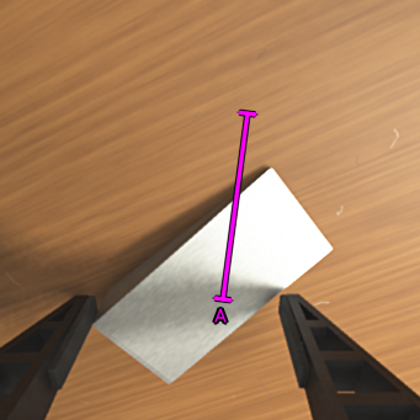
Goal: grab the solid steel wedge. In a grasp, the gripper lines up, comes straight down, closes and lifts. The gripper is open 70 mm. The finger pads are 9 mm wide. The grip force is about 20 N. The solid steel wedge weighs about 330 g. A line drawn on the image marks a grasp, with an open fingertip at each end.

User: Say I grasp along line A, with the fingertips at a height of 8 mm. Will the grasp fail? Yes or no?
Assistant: Yes
